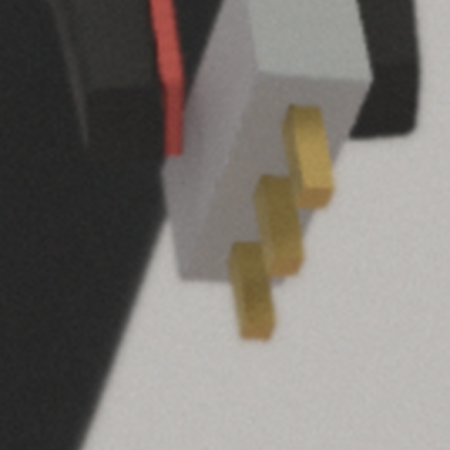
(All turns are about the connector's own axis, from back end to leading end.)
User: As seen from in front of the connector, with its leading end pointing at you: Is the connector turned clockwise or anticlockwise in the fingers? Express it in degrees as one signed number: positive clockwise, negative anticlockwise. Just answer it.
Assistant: 14.5
